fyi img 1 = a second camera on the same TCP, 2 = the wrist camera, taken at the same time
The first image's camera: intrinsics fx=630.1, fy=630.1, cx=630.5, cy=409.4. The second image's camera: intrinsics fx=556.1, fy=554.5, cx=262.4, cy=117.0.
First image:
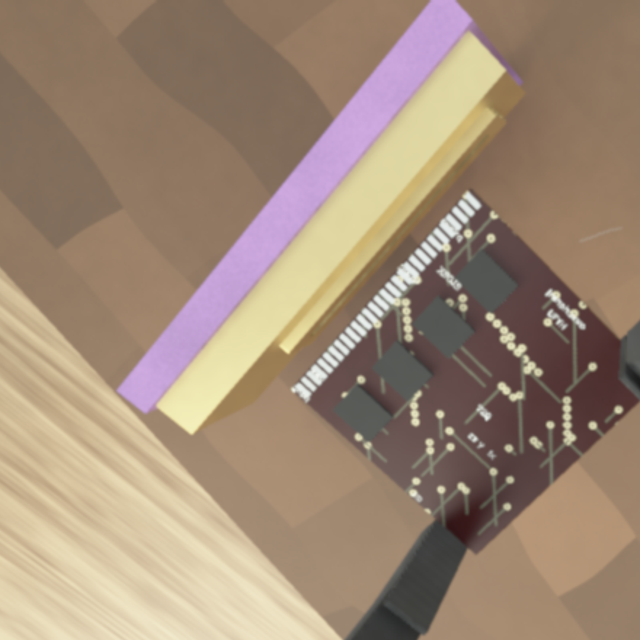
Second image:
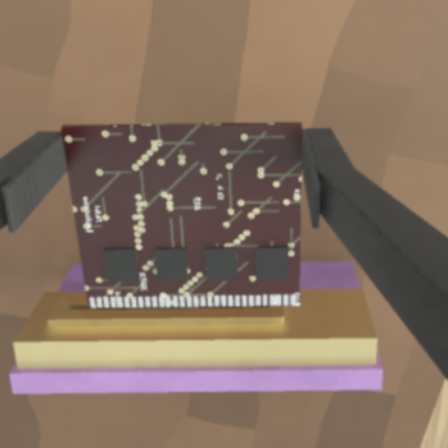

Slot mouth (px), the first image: (395,240)
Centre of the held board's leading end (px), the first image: (377,292)
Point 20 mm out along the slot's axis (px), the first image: (463,303)
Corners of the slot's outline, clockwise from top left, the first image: (486,135), (488,136), (314,334), (309,336)
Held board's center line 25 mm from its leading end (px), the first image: (462,373)
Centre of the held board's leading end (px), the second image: (194,305)
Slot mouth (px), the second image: (168,306)
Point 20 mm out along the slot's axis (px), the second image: (164,249)
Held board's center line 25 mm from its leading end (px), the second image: (189,232)
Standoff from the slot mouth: 6.1 mm
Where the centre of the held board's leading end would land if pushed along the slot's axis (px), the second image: (195,323)
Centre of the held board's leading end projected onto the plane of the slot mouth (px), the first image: (355,272)
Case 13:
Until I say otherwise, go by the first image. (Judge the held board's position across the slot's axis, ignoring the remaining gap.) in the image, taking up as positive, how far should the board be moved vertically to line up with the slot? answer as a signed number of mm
+11.2 mm
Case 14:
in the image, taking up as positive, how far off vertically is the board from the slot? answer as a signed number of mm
-11.2 mm
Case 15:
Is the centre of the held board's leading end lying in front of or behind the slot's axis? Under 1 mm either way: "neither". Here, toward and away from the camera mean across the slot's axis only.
In front
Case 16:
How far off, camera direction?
4.8 mm too close to the camera.
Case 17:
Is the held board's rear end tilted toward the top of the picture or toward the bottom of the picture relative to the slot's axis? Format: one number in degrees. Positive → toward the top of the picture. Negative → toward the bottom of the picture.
-1
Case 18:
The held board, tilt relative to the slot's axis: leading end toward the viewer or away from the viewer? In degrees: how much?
3° away
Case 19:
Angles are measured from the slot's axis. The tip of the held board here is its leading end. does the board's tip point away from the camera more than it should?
yes
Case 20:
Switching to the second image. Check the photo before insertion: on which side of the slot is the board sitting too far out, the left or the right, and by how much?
The right, 7.7 mm
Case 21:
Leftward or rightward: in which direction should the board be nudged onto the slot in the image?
Leftward
